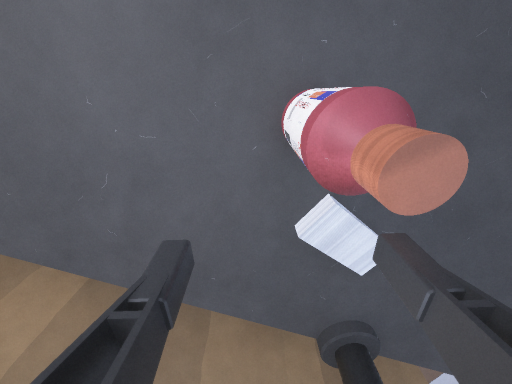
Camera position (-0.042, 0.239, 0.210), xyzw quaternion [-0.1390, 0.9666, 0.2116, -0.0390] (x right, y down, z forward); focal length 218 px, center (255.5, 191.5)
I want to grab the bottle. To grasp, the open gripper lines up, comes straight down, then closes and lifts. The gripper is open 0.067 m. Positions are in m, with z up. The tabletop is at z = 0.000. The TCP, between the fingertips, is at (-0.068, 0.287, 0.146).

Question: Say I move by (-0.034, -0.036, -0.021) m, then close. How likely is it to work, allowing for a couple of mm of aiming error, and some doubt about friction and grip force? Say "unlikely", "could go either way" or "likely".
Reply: likely
